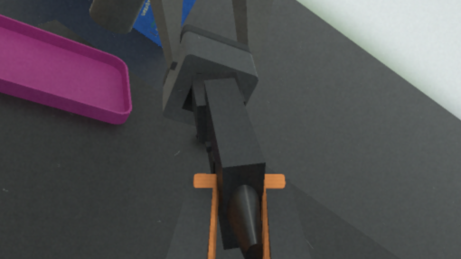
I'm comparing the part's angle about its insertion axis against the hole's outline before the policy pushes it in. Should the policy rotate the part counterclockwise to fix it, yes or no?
No.

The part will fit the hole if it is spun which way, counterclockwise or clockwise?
clockwise

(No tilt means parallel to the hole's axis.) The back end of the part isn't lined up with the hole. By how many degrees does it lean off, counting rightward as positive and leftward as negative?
+3°

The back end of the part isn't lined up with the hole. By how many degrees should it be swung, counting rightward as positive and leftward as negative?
-3°

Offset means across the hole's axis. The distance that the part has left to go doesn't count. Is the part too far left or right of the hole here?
right

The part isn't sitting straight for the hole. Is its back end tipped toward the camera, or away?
Away

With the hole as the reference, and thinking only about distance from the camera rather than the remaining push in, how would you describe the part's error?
Closer to the camera than the target
